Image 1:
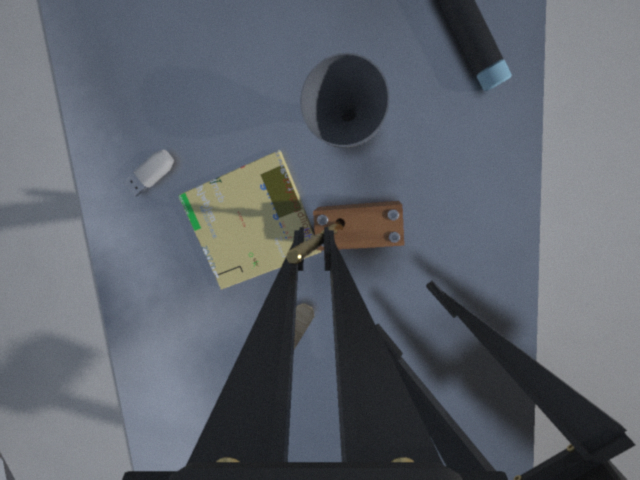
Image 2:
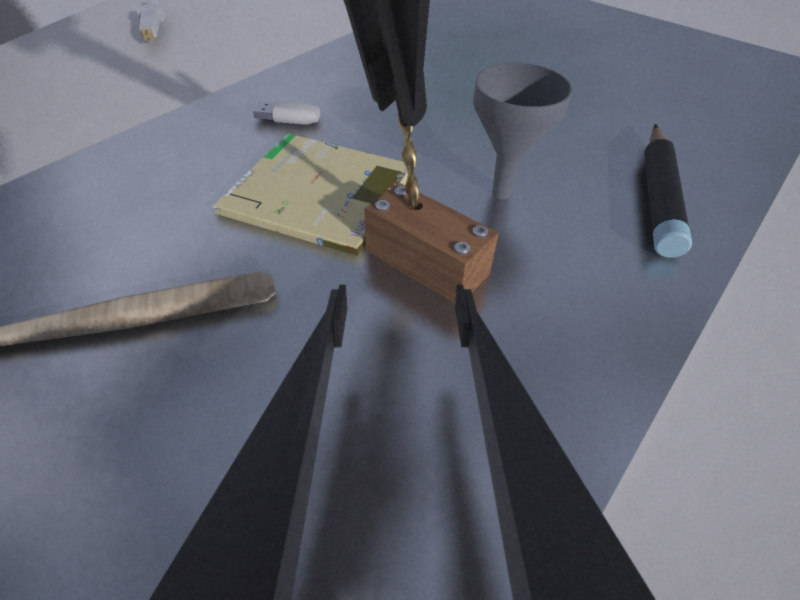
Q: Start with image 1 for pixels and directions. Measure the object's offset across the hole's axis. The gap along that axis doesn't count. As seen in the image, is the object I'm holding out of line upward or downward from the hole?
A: downward

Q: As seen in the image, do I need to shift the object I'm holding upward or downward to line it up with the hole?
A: upward

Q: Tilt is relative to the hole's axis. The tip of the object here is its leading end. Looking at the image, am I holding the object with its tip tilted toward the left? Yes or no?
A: No

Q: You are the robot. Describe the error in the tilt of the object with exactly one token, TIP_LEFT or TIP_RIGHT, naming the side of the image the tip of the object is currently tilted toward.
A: TIP_RIGHT
